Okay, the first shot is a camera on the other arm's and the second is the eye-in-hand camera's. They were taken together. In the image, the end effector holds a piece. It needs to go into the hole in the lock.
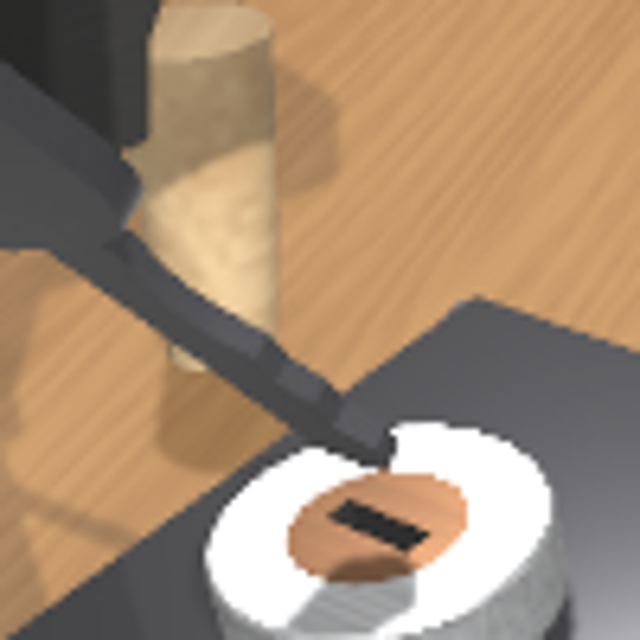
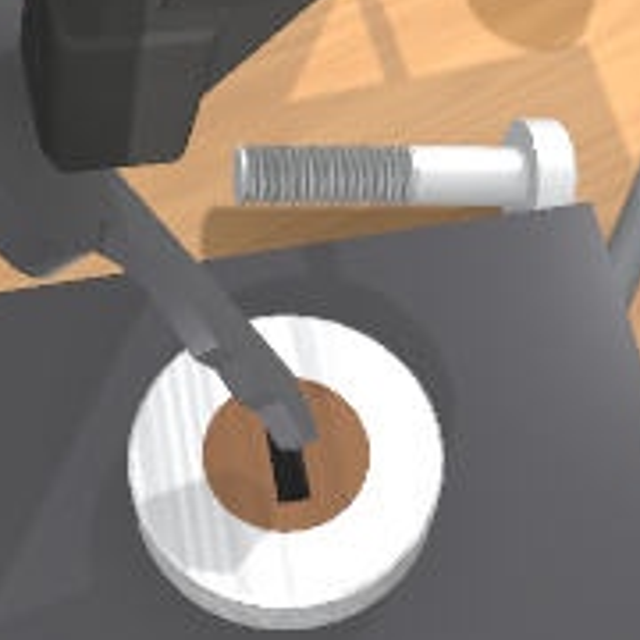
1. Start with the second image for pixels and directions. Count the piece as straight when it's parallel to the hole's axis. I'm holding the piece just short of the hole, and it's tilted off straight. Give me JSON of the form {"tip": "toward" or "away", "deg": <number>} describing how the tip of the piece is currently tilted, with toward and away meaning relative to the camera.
{"tip": "toward", "deg": 15}
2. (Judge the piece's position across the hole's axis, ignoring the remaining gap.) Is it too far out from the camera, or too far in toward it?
Too far in toward the camera, 0.8 mm.
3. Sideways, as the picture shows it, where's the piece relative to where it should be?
Too far right
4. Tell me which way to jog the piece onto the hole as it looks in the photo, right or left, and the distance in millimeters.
Left, 1.5 millimeters
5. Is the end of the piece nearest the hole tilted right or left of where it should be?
right
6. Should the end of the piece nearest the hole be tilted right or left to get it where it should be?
left
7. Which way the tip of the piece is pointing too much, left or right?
It points too much to the right.
